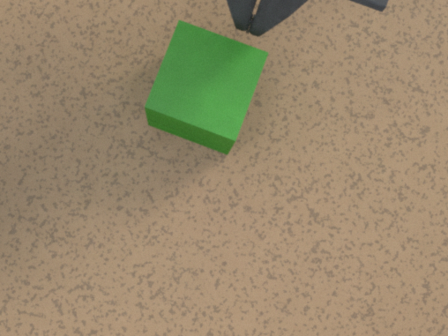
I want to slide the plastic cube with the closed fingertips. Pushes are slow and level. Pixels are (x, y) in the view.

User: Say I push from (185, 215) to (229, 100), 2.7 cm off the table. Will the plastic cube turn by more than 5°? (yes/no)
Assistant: yes
